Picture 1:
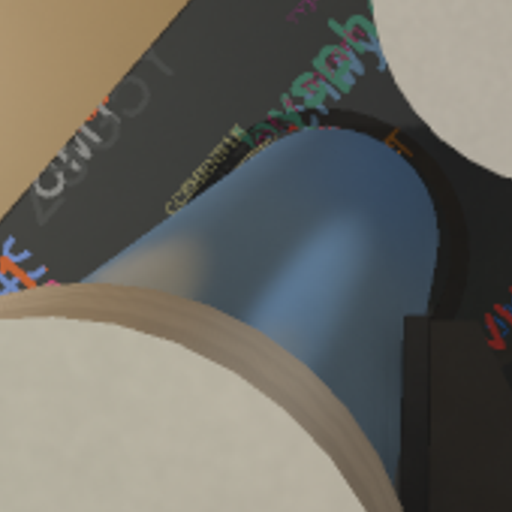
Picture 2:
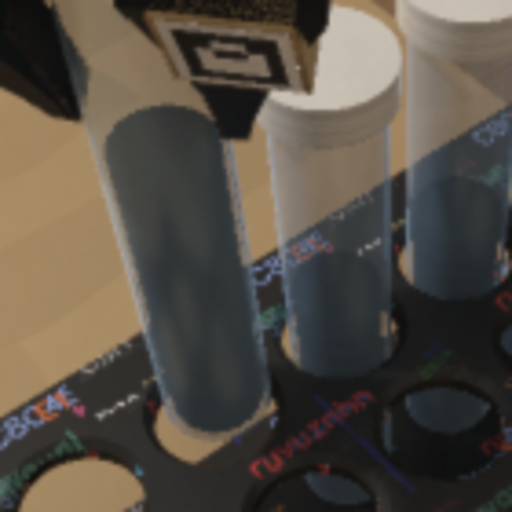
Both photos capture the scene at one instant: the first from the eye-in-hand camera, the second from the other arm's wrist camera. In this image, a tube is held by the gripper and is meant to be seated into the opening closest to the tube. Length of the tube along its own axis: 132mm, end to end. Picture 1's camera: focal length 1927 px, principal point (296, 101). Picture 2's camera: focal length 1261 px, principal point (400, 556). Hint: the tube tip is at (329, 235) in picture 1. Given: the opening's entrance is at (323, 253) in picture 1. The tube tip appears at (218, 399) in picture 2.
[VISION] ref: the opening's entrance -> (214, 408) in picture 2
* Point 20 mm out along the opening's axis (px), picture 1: (305, 276)
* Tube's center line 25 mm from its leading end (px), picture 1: (307, 270)
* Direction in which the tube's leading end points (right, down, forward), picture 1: [0.10, -0.06, 0.99]
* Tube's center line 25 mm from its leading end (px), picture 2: (202, 326)
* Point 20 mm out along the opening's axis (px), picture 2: (201, 349)
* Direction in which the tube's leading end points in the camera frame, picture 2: [0.00, 0.48, 0.88]
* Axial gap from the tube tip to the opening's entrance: 0.7 mm
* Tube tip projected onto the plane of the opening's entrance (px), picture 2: (218, 401)
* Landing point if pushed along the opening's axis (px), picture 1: (329, 235)
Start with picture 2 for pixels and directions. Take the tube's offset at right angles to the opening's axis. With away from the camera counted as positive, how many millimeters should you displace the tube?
-1.6 mm
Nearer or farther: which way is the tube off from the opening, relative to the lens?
Farther
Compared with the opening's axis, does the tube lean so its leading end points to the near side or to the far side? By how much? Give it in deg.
1.3° to the far side
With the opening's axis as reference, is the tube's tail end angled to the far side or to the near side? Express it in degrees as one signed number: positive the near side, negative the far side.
+1.3
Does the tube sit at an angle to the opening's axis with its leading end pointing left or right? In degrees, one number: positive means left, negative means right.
-0.5
